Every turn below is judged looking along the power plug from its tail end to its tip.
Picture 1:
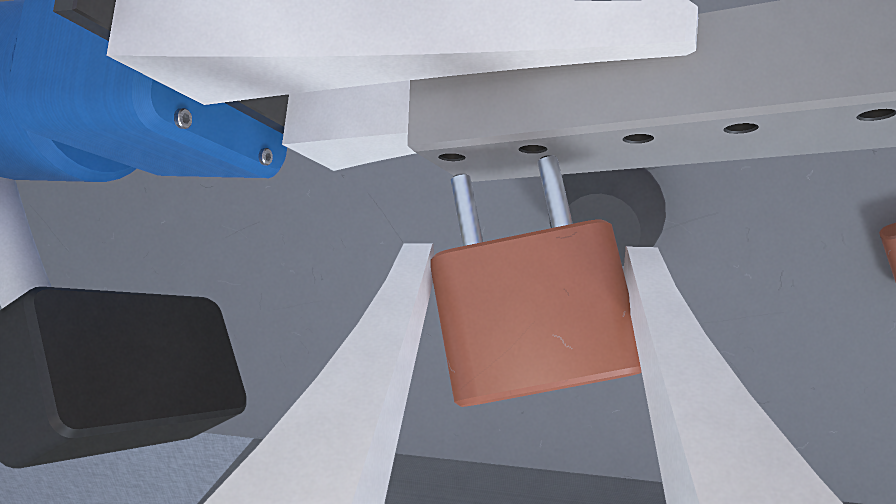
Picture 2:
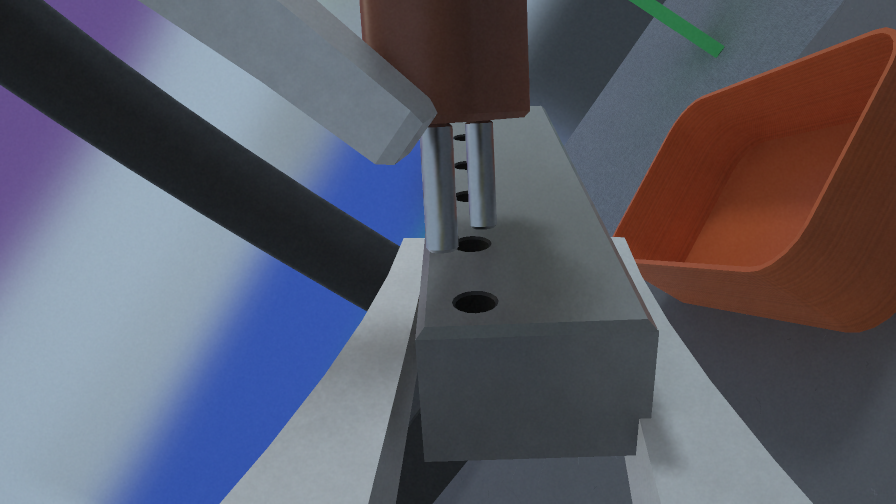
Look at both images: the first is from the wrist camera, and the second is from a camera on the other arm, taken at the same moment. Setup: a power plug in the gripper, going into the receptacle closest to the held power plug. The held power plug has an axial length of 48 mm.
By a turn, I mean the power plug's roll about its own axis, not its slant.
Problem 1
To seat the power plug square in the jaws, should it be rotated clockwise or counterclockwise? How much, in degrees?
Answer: clockwise, 1°
